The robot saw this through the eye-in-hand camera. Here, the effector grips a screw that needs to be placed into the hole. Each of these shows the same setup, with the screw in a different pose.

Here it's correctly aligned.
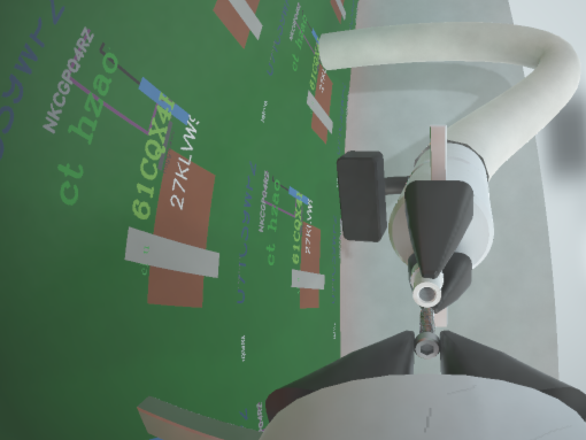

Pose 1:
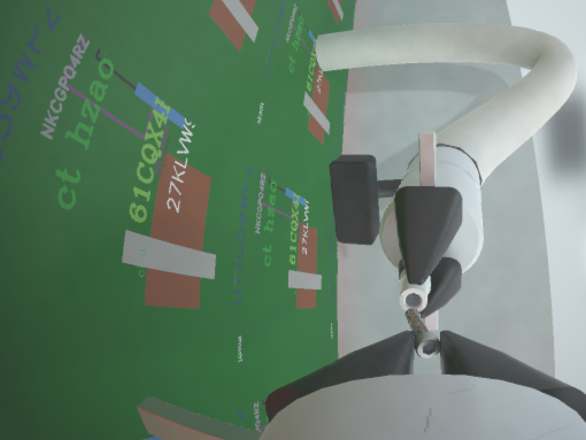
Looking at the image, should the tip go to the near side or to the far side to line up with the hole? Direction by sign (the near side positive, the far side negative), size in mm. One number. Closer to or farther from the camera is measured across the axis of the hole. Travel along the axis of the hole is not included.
-4

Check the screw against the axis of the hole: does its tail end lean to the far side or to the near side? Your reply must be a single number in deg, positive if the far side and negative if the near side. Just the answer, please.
-2

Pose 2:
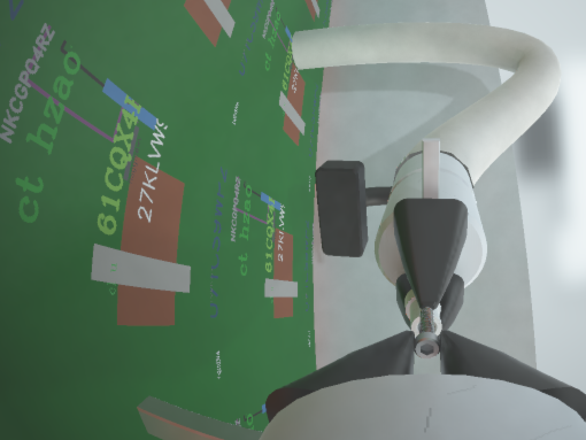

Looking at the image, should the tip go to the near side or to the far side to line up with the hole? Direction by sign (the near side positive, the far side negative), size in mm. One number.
-7

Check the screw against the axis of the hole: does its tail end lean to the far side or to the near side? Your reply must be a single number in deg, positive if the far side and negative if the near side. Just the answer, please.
-1

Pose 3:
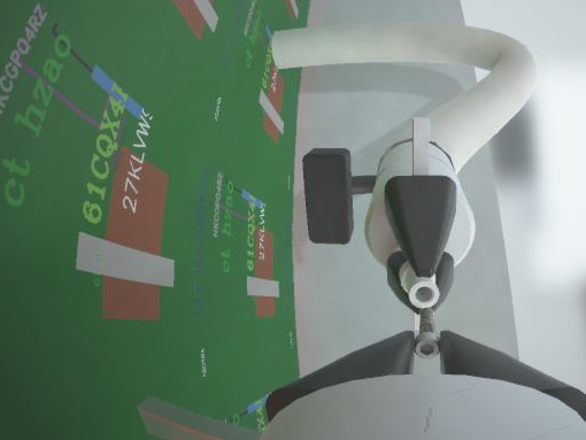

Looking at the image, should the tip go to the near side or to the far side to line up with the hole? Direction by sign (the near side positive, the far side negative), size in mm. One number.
4

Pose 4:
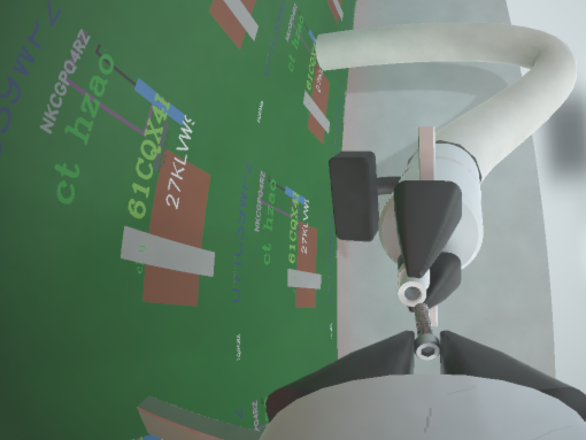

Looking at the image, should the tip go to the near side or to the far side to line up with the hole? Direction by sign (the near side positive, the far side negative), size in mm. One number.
-2

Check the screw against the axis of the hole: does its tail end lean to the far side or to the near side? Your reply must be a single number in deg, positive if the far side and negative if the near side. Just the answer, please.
6

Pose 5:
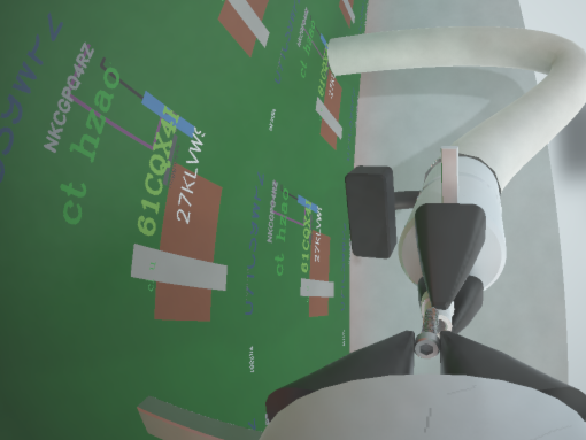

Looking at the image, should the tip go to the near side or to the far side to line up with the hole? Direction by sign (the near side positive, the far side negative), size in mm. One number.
-11

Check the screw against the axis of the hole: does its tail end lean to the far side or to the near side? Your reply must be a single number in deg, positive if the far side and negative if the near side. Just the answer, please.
0

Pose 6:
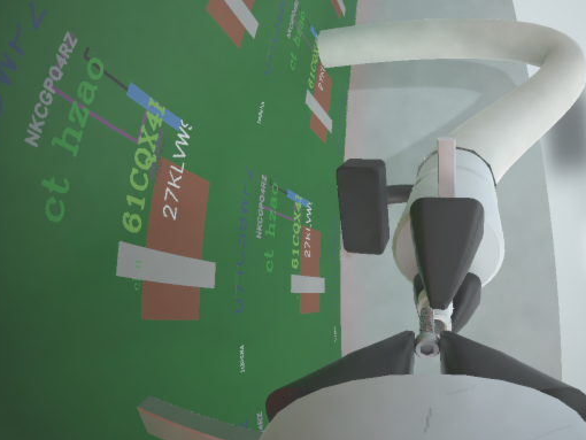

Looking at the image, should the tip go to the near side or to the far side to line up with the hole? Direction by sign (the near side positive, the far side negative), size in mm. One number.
-8

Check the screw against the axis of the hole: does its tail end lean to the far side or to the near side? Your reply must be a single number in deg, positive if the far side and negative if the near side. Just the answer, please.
0

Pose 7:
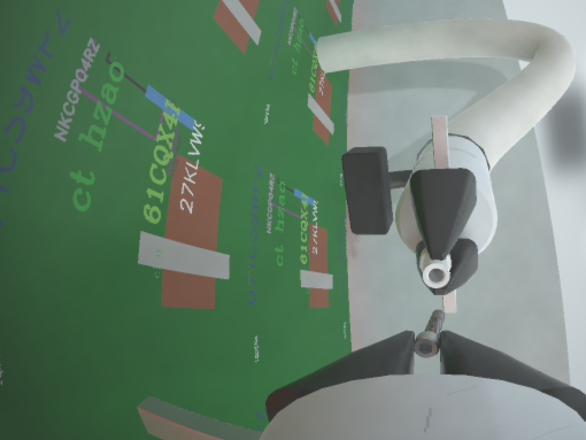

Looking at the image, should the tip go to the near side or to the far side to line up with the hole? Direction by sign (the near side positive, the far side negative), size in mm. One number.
6

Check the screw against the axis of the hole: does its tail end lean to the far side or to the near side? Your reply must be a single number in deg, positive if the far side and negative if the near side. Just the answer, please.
-3
